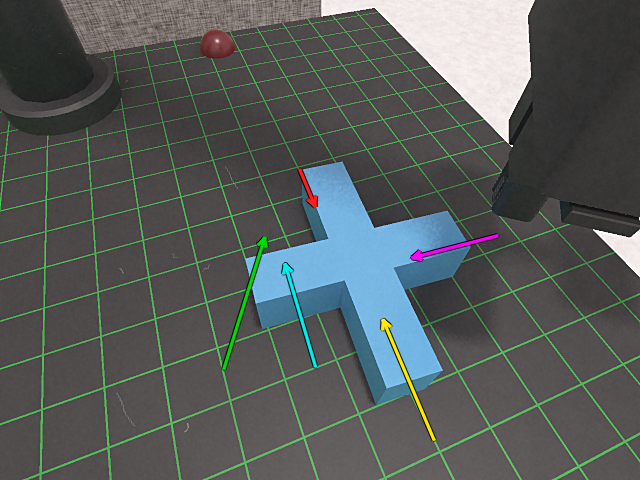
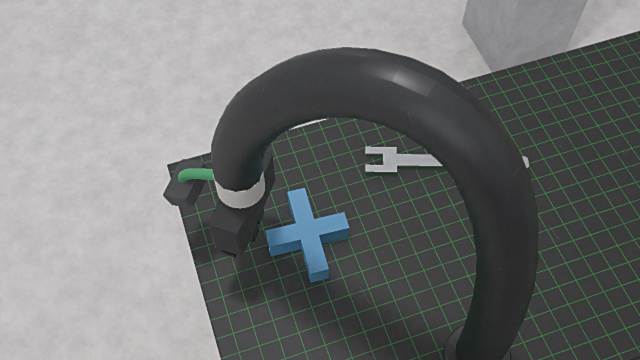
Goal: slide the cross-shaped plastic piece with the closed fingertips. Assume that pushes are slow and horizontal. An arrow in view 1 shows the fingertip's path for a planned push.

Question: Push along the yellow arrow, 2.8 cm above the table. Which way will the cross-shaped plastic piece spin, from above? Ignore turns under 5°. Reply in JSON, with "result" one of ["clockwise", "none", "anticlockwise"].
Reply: {"result": "none"}
